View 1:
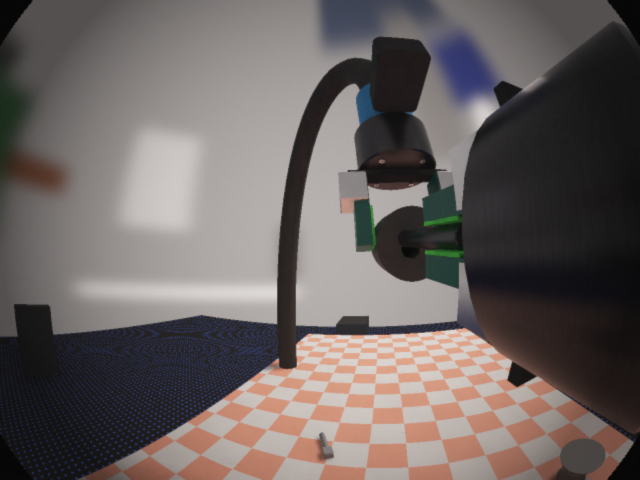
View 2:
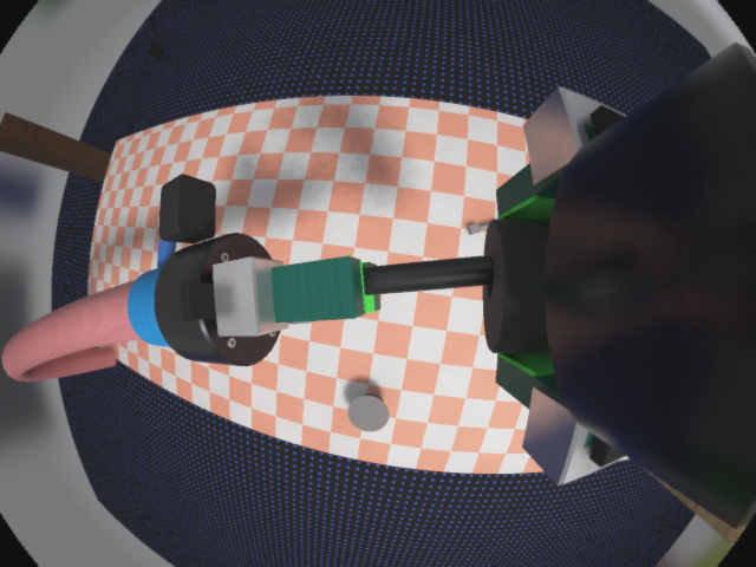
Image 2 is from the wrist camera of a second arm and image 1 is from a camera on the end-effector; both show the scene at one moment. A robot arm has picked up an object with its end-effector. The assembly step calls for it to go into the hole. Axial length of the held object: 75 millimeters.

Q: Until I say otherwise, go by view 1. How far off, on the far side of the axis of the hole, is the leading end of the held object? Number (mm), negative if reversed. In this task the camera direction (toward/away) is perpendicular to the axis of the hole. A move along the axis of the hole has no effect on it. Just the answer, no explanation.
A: -4.6
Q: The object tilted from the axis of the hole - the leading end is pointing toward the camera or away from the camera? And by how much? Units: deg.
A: 5.1° toward
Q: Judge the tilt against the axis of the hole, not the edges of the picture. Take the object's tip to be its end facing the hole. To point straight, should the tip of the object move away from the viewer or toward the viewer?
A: away
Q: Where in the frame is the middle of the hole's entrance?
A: [411, 249]
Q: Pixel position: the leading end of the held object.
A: [405, 238]
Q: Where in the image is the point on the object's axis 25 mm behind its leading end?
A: [419, 237]
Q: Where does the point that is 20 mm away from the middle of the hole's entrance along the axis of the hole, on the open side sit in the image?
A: [419, 250]
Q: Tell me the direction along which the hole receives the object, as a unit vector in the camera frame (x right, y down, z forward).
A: [0.10, 0.01, 0.99]
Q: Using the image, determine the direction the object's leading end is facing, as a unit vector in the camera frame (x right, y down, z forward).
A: [0.01, 0.00, 1.00]
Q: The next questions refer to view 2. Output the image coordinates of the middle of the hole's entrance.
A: [489, 280]
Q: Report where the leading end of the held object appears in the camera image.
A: [491, 269]
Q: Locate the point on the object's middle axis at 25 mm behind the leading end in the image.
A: [429, 275]
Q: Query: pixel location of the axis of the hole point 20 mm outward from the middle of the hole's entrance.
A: [443, 280]
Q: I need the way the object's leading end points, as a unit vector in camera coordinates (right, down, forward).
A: [0.96, -0.09, -0.25]
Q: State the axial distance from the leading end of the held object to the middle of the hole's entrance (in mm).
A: 0.6
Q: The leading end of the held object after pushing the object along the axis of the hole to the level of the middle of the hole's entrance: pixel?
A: [492, 269]
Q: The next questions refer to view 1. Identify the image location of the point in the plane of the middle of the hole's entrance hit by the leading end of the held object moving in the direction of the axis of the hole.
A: [405, 238]
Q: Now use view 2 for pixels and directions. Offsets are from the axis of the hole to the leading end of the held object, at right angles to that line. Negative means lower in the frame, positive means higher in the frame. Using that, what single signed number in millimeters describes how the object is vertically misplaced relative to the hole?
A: +4.3 mm
